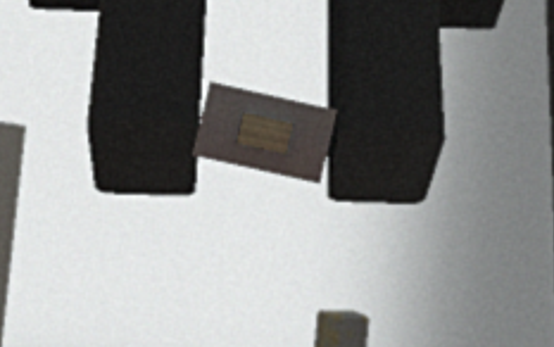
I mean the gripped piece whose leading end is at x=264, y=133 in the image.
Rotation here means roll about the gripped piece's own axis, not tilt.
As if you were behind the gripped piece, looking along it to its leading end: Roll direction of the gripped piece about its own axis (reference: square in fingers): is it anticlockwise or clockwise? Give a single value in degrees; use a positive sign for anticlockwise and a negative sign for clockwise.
10.4

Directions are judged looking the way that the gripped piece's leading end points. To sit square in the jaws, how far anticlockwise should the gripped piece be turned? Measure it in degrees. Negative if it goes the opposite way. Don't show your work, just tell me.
-10.4

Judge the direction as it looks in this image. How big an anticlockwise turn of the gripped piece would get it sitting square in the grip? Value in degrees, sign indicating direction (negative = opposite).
10.4
